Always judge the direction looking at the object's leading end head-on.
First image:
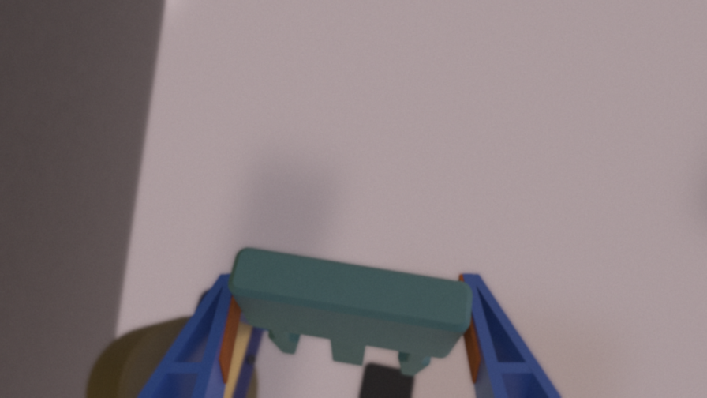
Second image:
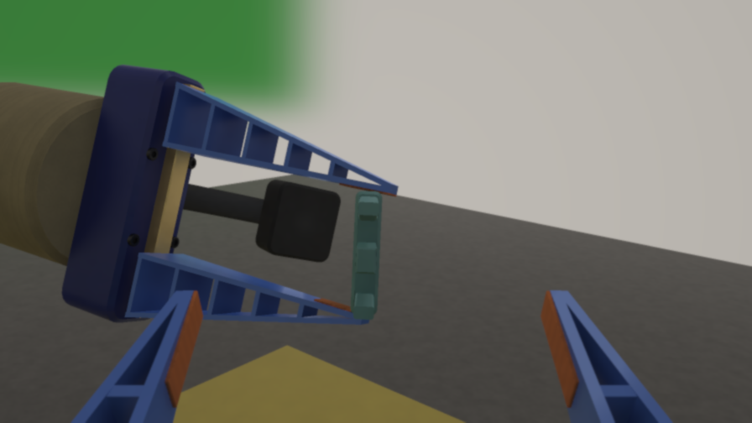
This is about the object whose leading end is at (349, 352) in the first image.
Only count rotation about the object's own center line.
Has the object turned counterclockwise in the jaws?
yes

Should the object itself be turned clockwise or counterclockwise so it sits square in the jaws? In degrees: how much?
clockwise, 9.7°
